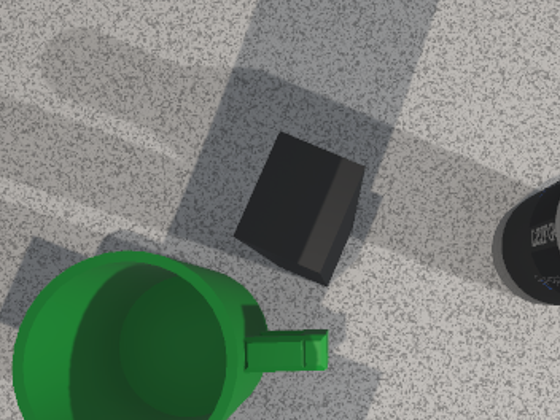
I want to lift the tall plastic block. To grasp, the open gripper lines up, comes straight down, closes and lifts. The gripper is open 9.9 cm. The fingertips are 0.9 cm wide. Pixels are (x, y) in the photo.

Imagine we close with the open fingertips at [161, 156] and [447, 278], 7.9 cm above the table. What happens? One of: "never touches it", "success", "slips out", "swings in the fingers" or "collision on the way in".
success
